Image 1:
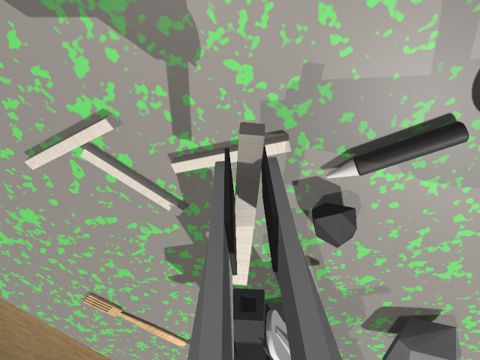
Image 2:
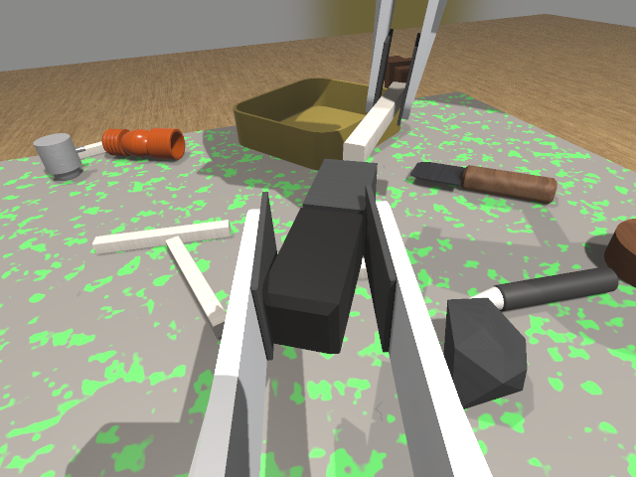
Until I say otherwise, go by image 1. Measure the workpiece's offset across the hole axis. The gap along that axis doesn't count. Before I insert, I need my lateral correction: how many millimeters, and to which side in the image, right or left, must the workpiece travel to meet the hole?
2.6 mm, right

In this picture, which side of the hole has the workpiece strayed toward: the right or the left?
It has strayed toward the left.

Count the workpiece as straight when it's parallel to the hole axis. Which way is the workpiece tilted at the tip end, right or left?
Left

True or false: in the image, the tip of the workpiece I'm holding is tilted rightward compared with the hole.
False

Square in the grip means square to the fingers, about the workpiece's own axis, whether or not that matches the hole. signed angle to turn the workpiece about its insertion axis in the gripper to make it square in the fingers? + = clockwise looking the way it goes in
-5°

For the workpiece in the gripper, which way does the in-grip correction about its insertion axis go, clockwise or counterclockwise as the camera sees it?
counterclockwise

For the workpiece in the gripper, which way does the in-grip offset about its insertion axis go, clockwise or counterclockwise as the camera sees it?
clockwise

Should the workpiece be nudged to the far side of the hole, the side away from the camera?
No

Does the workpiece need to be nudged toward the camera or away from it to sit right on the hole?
Toward it

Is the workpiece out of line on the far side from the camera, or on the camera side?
On the far side from the camera, 1.8 mm.
